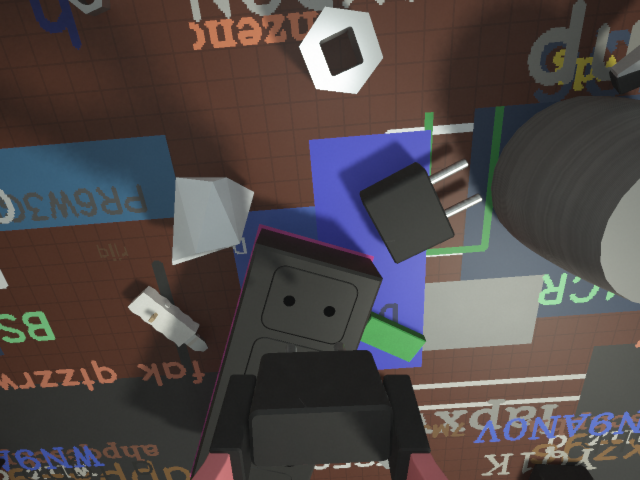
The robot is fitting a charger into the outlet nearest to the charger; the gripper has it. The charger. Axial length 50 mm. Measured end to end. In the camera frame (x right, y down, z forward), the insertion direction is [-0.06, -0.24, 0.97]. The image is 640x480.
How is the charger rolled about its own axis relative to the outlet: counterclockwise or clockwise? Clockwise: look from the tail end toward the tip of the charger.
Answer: counterclockwise
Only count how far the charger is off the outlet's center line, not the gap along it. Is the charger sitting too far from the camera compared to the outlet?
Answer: Yes
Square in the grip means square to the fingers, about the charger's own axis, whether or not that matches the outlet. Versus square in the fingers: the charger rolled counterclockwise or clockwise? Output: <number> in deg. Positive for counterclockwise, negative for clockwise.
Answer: +0.5
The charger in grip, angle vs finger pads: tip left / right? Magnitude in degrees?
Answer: left, 2.9°
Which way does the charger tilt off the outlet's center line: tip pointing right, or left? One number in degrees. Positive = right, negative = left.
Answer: +0.5
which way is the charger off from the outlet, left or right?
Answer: right
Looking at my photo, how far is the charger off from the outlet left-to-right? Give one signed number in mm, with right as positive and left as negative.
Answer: +1 mm
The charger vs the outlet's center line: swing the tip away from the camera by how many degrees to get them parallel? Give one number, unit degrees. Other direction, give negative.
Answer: -2.4
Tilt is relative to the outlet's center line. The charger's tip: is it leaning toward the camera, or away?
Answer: away
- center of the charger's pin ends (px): (315, 347)
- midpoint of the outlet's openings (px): (309, 306)
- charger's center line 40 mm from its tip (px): (320, 414)
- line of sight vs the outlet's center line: 24.2°
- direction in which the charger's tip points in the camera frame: [-0.05, -0.20, 0.98]
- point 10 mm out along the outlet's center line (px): (310, 315)
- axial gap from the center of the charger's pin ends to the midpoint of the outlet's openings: 25 mm
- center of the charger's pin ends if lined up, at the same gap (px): (311, 332)
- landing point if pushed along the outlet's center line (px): (312, 319)
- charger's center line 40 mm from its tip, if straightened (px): (321, 419)
